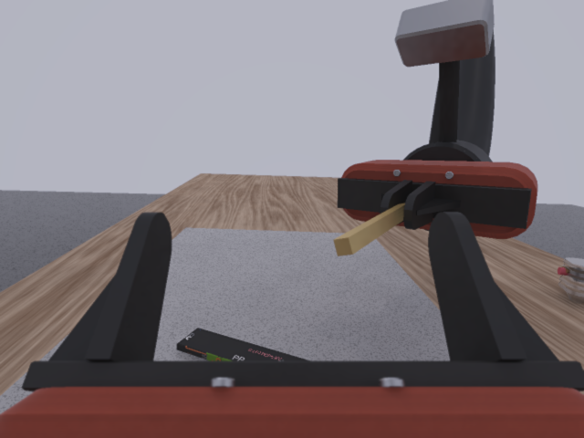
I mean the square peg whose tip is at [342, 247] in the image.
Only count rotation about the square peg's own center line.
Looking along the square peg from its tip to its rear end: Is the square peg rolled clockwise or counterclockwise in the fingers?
Counterclockwise
